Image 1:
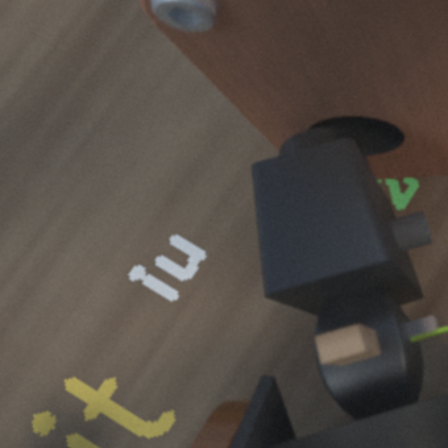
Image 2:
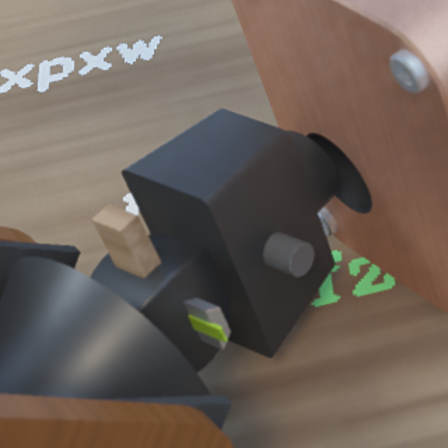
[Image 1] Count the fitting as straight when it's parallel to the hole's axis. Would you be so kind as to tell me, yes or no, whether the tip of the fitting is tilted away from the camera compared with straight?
Yes
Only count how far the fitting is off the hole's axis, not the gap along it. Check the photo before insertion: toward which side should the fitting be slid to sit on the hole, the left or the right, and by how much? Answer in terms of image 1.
The right, 5.7 mm
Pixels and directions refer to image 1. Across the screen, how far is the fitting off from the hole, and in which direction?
5.7 mm to the left
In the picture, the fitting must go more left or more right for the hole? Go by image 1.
More right
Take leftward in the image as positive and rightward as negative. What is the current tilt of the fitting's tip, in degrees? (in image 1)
11.6°
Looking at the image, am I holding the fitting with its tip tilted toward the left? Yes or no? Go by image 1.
Yes
